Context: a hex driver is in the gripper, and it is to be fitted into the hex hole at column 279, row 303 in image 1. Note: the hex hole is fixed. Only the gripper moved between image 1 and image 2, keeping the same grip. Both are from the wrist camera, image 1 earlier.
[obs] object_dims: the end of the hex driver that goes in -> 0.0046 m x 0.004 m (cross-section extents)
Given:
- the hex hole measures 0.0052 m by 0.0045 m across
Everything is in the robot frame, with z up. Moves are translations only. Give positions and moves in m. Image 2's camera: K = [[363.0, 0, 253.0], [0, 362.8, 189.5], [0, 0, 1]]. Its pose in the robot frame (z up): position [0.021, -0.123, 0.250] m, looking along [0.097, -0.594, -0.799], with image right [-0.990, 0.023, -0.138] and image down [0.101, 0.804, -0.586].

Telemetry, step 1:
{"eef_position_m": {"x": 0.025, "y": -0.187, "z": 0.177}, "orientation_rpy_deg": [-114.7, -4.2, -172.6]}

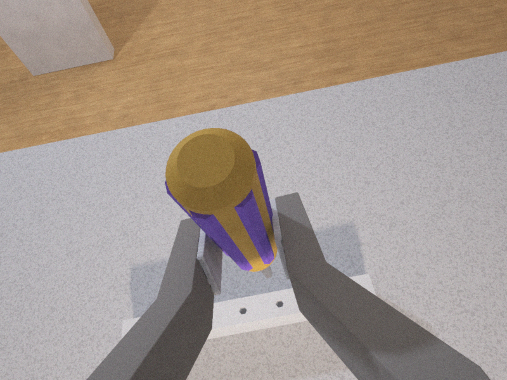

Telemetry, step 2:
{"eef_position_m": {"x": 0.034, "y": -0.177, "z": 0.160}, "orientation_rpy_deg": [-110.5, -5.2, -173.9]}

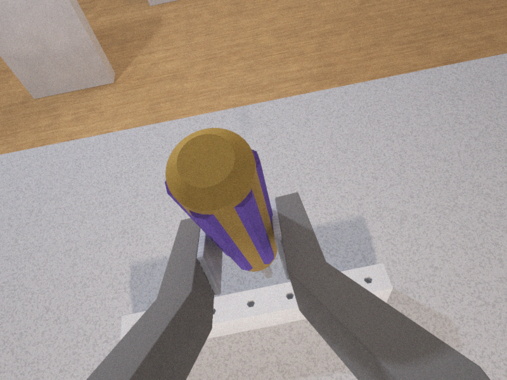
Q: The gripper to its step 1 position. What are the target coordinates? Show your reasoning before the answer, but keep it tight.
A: Now at {"x": 0.034, "y": -0.177, "z": 0.160}
Move by {"x": -0.009, "y": -0.010, "z": 0.017}
x: 0.034 - 0.009 = 0.025
y: -0.177 - 0.010 = -0.187
z: 0.160 + 0.017 = 0.177
Answer: {"x": 0.025, "y": -0.187, "z": 0.177}
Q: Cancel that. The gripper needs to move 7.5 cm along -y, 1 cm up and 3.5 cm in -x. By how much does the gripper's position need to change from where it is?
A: {"x": -0.035, "y": -0.075, "z": 0.010}
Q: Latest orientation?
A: [-110.5, -5.2, -173.9]
